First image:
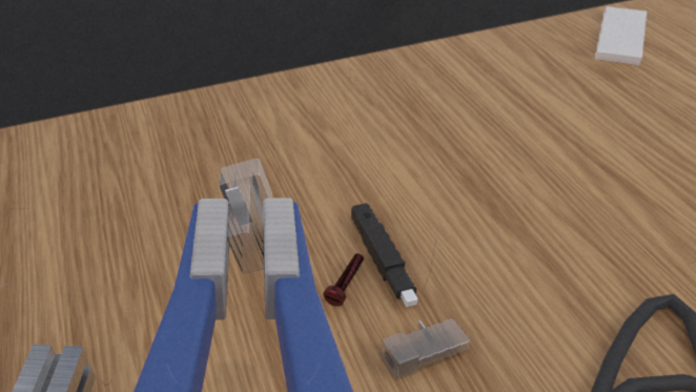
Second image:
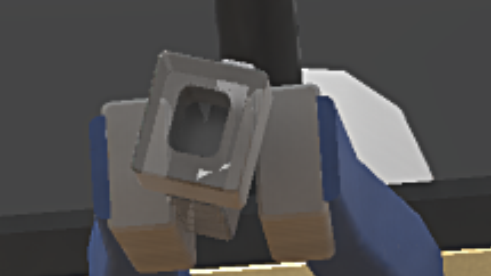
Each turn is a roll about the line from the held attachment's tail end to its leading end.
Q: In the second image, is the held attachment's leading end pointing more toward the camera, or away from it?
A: toward
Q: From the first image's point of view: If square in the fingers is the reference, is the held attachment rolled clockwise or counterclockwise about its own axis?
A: counterclockwise
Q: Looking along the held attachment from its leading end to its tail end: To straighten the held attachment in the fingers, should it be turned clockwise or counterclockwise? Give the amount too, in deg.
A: counterclockwise, 17°
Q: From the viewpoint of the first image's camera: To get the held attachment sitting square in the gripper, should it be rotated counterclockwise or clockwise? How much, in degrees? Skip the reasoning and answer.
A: clockwise, 17°
